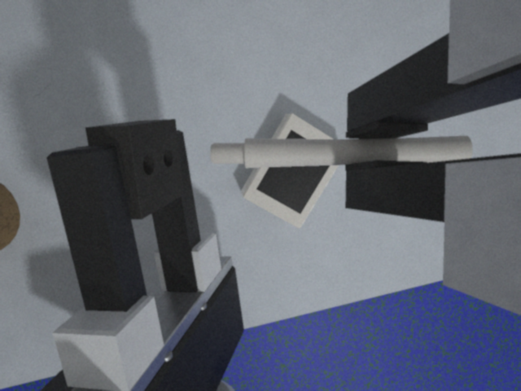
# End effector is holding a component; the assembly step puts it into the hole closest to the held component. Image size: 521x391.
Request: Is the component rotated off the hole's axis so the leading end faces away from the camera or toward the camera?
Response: toward
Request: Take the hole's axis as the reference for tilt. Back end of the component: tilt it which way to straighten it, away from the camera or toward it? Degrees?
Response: Toward the camera, 12°
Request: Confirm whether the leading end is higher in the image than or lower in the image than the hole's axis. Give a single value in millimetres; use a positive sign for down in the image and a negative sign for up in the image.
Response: -3.5
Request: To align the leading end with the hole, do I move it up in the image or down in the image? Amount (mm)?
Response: down, 3.5 mm
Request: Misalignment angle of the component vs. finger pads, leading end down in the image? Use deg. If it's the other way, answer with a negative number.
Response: 1
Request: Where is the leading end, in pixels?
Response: [211, 153]
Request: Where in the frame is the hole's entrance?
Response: [148, 164]
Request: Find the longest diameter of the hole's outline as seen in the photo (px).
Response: 21 px
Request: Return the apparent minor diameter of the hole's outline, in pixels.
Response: 11 px
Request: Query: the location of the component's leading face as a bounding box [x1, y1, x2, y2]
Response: [210, 144, 213, 162]
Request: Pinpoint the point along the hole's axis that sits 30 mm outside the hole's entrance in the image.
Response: [231, 163]
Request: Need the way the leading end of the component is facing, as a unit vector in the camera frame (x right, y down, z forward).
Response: [-1.00, 0.01, 0.03]
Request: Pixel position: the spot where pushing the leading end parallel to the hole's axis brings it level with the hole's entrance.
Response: [148, 154]
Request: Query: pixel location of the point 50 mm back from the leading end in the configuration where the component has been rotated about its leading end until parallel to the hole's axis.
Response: [370, 150]
